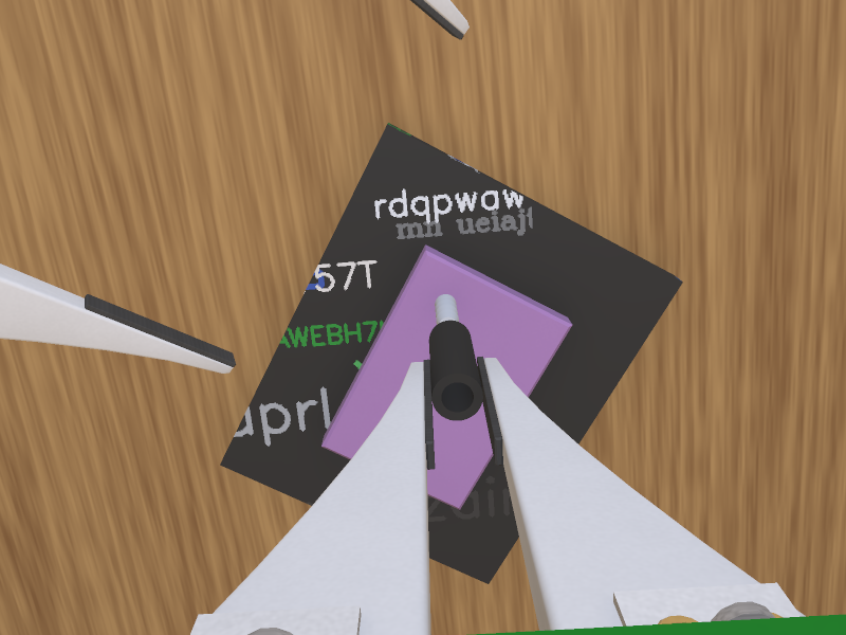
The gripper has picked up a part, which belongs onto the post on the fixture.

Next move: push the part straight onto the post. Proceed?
Yes. It's lined up and straight, so guide it straight on.
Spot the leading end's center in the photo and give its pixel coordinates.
(450, 339)
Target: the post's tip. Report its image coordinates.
(448, 325)
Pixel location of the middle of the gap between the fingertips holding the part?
(453, 368)
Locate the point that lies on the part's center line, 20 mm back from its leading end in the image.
(454, 371)
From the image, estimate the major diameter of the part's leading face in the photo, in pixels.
42
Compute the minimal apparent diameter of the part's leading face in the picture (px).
39
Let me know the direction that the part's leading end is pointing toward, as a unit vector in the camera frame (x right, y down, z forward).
[-0.01, -0.30, 0.95]
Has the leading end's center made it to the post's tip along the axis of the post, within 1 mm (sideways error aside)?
No
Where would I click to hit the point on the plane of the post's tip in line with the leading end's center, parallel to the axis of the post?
(448, 326)
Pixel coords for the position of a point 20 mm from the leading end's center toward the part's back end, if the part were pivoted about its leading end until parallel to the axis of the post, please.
(453, 371)
